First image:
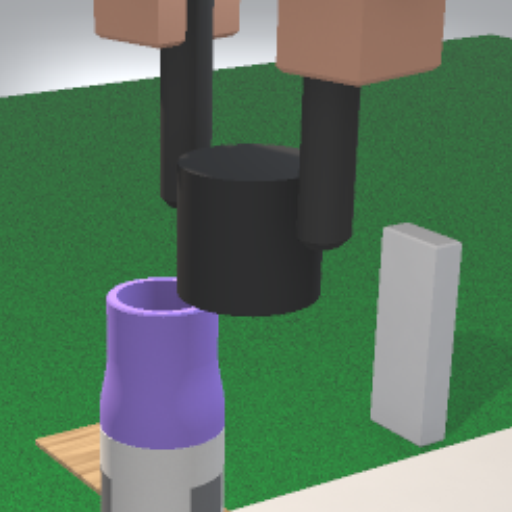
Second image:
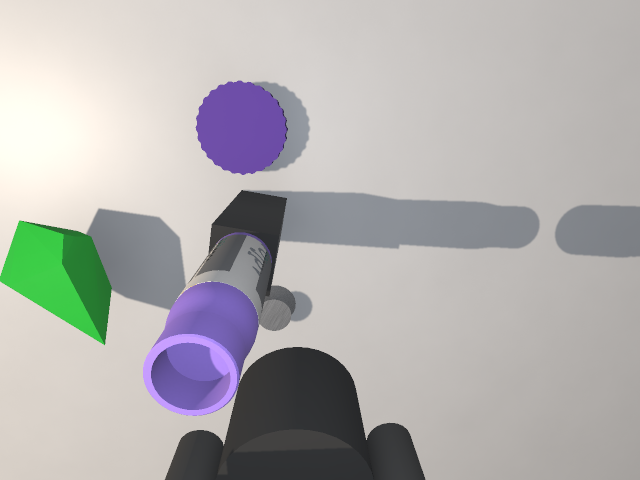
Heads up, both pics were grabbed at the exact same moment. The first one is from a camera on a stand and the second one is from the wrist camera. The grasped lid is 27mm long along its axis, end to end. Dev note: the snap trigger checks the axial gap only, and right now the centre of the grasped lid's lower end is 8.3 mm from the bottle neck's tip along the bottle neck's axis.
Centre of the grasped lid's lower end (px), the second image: x=297, y=399
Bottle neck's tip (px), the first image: x=162, y=295
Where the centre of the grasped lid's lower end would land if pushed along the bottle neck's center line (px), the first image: x=247, y=329
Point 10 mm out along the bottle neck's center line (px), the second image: x=180, y=402
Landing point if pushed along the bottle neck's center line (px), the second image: x=297, y=379
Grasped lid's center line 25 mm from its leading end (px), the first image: x=251, y=173
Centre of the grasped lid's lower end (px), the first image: x=248, y=292
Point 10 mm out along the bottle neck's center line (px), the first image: x=162, y=252
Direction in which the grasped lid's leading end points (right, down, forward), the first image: [0.01, 0.91, 0.41]
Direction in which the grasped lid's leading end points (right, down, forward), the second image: [-0.04, -0.30, 0.95]
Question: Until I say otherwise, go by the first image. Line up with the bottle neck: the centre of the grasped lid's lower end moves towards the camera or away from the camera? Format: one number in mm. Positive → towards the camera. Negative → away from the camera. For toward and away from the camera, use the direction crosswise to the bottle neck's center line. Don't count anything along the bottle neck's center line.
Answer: -21
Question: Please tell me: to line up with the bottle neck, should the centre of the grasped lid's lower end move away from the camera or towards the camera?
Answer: Away
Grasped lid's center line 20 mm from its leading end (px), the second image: x=295, y=463
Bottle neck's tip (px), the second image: x=190, y=377
